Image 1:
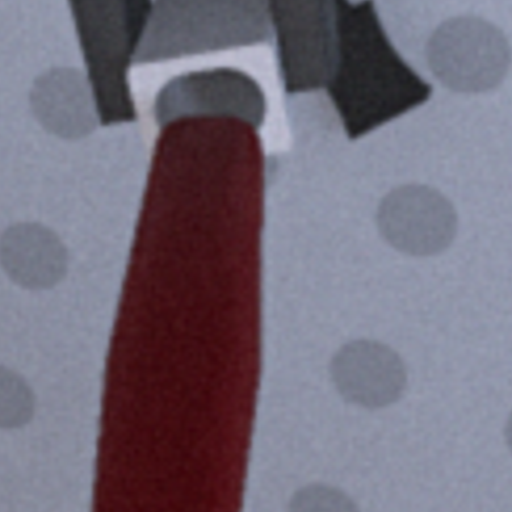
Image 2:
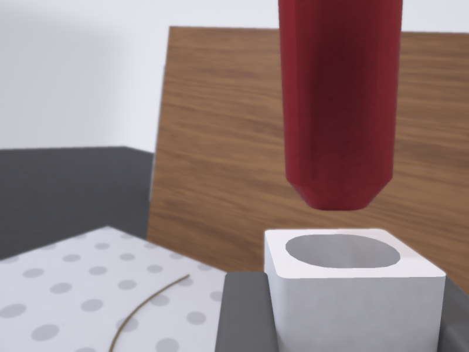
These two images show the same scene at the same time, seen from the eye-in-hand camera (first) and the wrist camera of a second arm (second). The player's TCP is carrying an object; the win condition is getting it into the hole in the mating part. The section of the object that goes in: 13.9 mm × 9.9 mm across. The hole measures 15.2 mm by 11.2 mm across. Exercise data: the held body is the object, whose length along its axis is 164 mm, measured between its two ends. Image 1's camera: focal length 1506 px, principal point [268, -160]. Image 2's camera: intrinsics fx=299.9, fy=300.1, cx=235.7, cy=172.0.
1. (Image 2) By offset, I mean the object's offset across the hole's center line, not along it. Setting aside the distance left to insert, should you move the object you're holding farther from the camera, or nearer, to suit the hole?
Nearer
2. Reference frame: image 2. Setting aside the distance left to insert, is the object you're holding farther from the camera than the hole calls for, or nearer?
Farther
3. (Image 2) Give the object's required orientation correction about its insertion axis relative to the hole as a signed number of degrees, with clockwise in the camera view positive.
-12°
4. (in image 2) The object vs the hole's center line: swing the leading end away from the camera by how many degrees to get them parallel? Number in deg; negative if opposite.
-8
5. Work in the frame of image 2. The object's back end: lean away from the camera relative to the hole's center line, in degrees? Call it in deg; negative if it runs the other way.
-8
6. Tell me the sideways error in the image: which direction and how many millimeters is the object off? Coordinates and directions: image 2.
Left, 0.8 mm
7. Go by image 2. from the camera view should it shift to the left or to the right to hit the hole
to the right
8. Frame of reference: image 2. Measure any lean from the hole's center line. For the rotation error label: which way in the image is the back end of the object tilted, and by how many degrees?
Left, 2°
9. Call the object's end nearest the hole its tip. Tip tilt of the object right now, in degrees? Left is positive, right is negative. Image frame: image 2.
-2°
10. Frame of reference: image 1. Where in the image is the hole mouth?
[209, 108]
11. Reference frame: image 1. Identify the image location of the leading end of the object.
[210, 142]
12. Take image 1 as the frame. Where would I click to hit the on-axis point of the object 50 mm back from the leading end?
[189, 311]
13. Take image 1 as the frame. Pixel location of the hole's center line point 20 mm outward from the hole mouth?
[194, 179]
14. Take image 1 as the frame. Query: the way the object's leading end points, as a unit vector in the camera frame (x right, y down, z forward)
[0.00, -0.13, 0.99]
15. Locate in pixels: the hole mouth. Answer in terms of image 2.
[340, 249]
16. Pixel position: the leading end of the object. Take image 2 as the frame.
[336, 202]
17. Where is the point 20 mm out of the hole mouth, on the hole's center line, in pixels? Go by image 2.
[348, 101]
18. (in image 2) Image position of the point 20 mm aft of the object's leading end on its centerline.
[337, 51]
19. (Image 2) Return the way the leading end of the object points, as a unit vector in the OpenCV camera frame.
[0.09, 0.96, 0.27]
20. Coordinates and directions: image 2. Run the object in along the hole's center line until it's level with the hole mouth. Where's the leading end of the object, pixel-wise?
[334, 243]
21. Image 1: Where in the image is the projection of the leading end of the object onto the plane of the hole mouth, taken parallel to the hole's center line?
[214, 122]
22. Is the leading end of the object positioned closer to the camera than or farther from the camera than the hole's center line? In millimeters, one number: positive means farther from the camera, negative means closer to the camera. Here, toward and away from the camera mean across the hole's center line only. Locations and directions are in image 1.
+1.7
